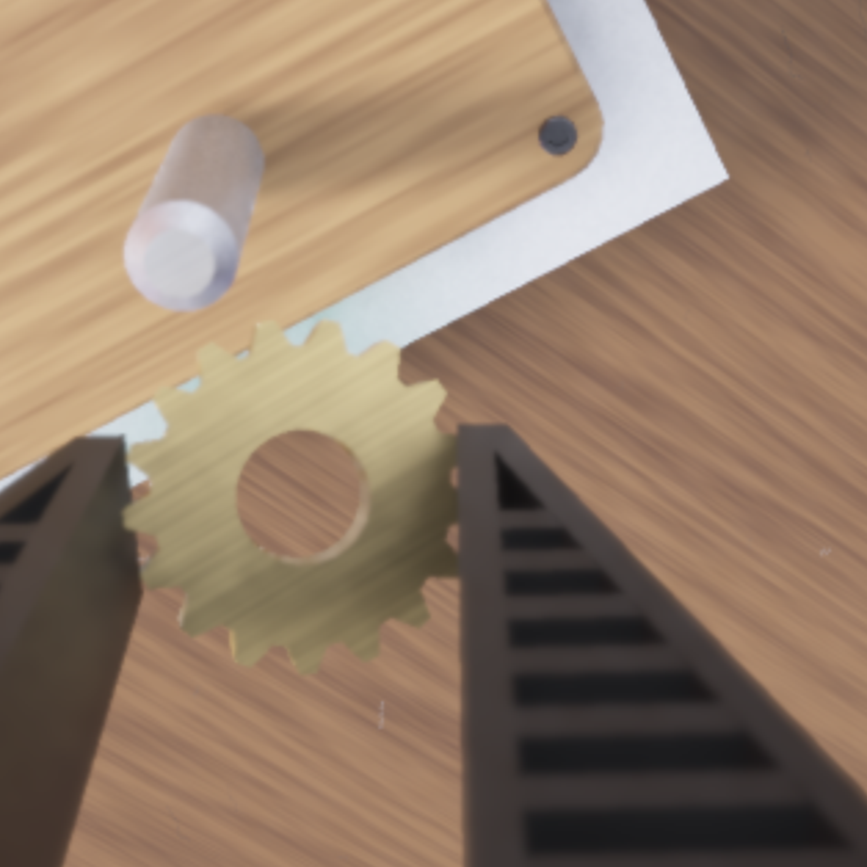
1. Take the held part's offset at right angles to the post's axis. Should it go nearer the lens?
Yes
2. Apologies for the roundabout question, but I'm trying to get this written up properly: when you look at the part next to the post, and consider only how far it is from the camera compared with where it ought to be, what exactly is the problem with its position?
It's too far from the camera
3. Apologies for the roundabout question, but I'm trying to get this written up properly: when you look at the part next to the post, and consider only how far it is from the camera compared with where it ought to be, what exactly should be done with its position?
Move it closer to the camera
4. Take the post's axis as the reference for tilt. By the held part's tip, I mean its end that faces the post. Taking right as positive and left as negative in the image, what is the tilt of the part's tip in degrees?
-2.5°
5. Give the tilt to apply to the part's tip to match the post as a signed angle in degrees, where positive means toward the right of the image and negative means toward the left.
+2.5°
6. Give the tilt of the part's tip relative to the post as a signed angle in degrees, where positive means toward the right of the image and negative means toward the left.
-2.5°
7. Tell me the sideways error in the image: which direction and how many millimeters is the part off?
Right, 15 mm
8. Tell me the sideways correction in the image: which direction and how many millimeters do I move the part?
Left, 15 mm
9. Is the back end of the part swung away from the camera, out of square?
No
